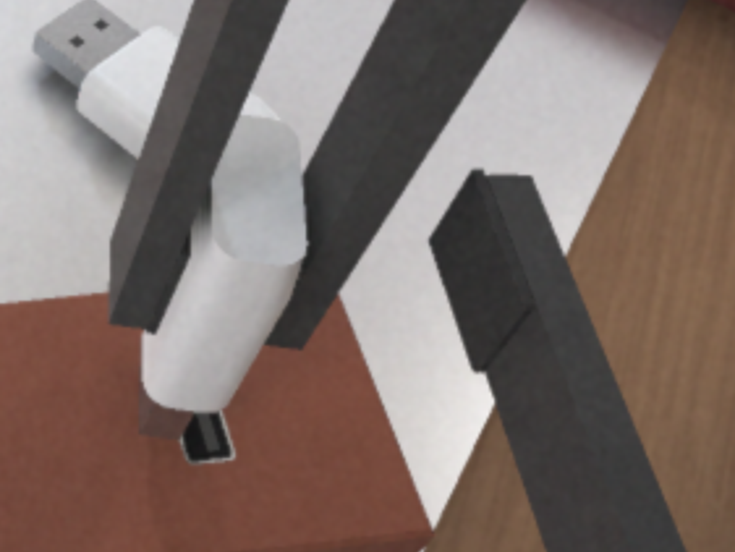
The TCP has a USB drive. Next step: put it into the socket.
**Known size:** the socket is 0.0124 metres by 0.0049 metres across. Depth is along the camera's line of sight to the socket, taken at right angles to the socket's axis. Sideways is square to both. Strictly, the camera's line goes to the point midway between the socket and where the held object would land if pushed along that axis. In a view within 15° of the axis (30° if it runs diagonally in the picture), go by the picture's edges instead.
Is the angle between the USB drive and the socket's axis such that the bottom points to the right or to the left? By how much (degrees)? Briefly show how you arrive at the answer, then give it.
Bottom at (159, 389)
30 mm back along its center line: (233, 235)
If it were straight, that would be at (222, 234)
The difference has a component of 10.4 px to the right
At about 11.39 px/mm, that's 10.4 / 11.39 = 0.9 mm
Its top leans asin(0.9 / 30) = 2° that way, so its bottom points to the left
Answer: left, 2 deg
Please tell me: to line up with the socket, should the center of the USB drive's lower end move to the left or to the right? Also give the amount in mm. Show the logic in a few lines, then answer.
Bottom at (159, 389), socket at (195, 409)
Gap along the axis ≈ 2.4 mm
Pushed straight in, it lands at (154, 399)
Its miss has a component of 41.0 px to the left
Scale that way ≈ 9.37 px/mm
Offset = 41.0 / 9.37 = 4.4 mm
Answer: right, 4.4 mm
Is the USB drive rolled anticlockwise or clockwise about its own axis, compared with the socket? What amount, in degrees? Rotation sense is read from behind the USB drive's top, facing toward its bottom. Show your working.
Across its bottom, its midline runs from (138, 386) to (179, 392)
Matched to the socket, that would run from (139, 391) to (179, 387)
So it's rolled about 15° clockwise
Answer: clockwise, 15 deg
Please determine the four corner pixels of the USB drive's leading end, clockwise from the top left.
(139, 339), (179, 345), (180, 441), (137, 435)
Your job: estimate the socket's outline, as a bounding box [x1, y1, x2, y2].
[159, 358, 233, 462]
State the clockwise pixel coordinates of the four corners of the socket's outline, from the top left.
(159, 362), (201, 358), (233, 457), (189, 462)
